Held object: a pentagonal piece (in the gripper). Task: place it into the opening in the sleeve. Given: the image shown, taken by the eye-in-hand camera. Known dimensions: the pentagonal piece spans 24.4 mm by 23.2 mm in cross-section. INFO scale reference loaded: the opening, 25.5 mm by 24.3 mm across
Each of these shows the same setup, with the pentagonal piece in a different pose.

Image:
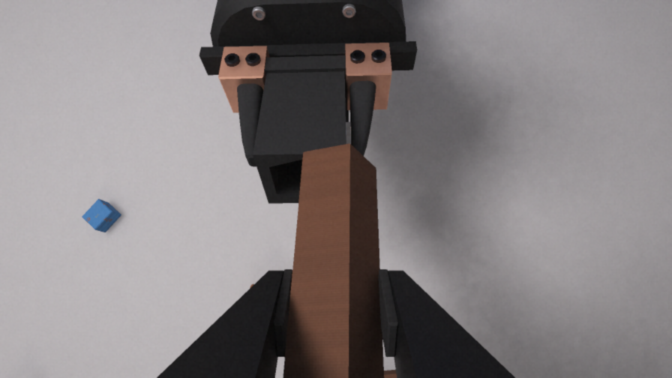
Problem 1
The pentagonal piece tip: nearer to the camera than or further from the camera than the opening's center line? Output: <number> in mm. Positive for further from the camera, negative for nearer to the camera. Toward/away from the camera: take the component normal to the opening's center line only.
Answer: -10.5

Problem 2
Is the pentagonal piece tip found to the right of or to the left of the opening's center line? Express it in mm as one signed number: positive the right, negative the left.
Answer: 11.0

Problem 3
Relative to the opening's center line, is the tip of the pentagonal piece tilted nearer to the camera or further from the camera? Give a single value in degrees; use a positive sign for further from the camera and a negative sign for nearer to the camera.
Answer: -3.4

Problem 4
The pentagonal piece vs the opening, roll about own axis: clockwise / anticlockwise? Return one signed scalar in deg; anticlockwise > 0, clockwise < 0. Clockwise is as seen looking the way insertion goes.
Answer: -1.7
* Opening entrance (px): [303, 180]
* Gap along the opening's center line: 1.0 mm

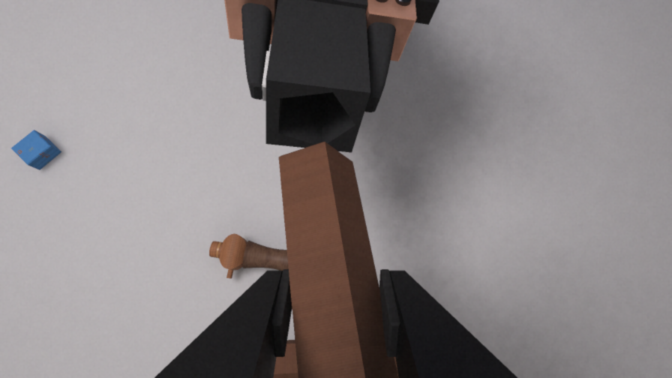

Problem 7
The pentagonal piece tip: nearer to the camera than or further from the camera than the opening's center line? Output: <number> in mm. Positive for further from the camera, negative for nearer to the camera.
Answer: 9.9

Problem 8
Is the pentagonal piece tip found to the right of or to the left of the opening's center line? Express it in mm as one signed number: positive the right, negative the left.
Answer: 0.5

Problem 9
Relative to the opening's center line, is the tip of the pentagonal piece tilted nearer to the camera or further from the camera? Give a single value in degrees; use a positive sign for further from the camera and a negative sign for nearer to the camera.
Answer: -0.9

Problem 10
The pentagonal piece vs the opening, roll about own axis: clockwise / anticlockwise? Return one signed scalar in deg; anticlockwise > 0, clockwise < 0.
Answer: 8.9
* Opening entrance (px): [313, 120]
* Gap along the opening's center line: 9.9 mm

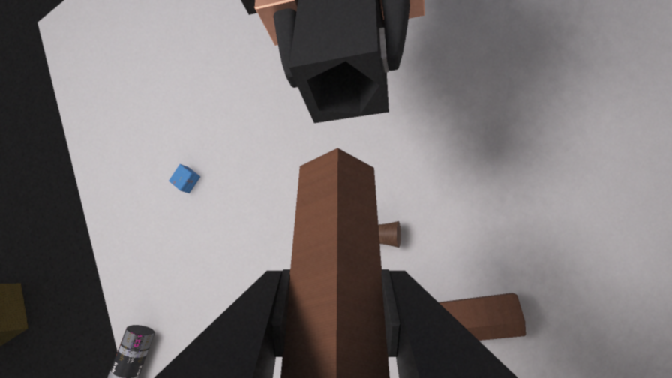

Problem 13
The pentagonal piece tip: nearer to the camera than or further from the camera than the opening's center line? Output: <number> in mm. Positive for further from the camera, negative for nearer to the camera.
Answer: 8.7

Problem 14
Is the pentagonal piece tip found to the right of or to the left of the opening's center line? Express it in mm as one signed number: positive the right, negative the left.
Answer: -1.1

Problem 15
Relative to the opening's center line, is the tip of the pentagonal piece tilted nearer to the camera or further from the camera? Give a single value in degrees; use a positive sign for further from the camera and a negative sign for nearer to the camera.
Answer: 7.2

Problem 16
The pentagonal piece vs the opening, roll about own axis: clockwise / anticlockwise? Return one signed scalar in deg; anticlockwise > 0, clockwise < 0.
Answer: 2.6
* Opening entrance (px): [342, 91]
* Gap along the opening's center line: 29.3 mm

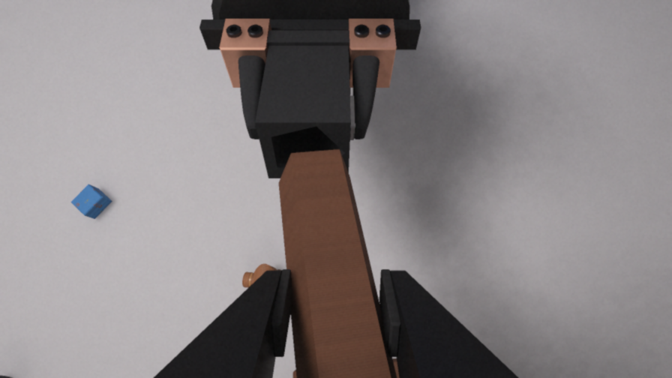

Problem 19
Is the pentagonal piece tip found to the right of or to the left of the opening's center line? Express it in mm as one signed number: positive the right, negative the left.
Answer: 3.2

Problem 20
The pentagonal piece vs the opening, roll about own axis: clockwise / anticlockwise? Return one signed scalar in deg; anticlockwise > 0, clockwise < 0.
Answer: -21.7
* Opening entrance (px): [305, 153]
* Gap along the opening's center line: 7.5 mm

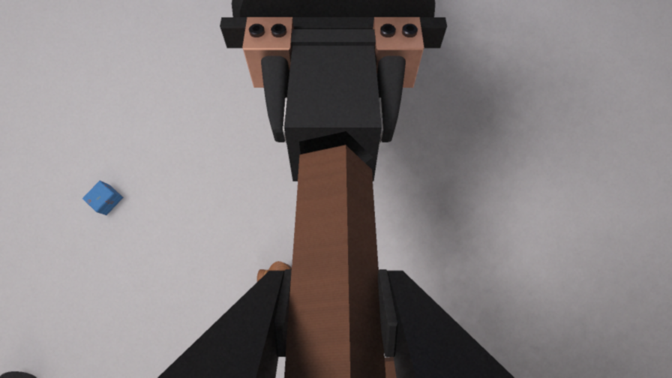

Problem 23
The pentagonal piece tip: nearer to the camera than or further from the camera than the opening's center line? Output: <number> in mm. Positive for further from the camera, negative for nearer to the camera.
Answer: 0.0

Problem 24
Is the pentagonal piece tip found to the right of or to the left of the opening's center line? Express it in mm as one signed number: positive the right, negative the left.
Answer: 0.0

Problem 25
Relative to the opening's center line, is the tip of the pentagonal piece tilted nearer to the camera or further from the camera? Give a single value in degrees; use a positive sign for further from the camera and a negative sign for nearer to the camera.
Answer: 0.0

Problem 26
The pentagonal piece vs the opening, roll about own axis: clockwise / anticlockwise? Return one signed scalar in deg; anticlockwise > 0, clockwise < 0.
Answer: 0.0
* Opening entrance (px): [333, 157]
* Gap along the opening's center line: 4.4 mm

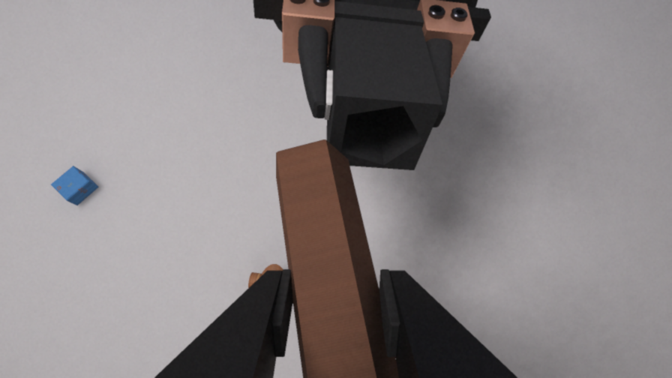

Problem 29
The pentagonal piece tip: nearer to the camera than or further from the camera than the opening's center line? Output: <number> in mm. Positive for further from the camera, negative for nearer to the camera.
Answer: 7.0

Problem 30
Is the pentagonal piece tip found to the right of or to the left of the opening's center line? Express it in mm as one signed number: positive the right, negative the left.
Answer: -22.1

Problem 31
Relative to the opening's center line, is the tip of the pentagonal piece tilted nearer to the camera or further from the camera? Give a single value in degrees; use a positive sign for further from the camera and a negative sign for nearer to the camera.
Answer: -11.0

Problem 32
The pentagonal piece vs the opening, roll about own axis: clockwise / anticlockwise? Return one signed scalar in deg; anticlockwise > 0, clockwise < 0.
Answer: -0.8
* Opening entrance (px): [379, 137]
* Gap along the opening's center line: 2.7 mm

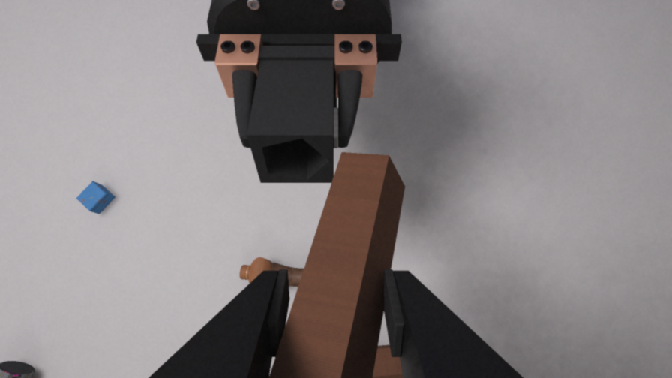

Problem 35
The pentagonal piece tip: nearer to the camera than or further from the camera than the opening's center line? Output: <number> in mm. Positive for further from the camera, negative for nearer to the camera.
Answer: -11.6

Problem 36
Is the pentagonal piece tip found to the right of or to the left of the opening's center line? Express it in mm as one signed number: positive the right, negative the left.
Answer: 26.5

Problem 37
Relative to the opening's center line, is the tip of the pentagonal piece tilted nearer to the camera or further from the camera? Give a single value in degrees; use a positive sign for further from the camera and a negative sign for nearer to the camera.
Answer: 2.5

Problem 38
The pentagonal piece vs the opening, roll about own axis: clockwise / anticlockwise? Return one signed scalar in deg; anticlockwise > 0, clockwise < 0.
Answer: -8.4
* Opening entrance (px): [293, 161]
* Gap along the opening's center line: 14.0 mm

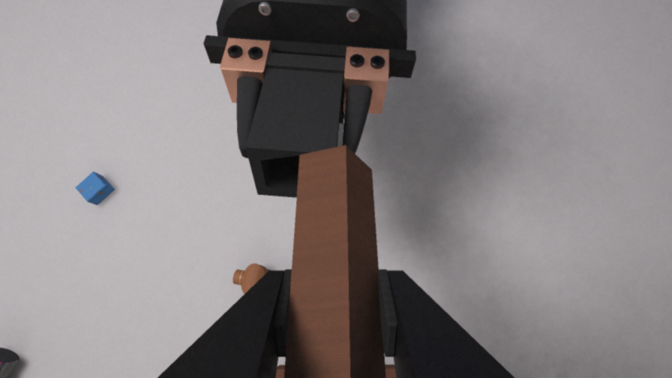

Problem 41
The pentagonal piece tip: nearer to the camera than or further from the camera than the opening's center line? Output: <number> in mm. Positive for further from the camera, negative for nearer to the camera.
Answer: -13.1

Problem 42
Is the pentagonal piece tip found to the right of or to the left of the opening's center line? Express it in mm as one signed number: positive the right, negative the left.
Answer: 13.2

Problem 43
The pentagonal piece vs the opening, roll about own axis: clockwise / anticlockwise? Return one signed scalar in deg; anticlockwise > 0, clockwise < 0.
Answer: 1.8
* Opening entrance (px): [293, 176]
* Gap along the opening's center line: 3.6 mm
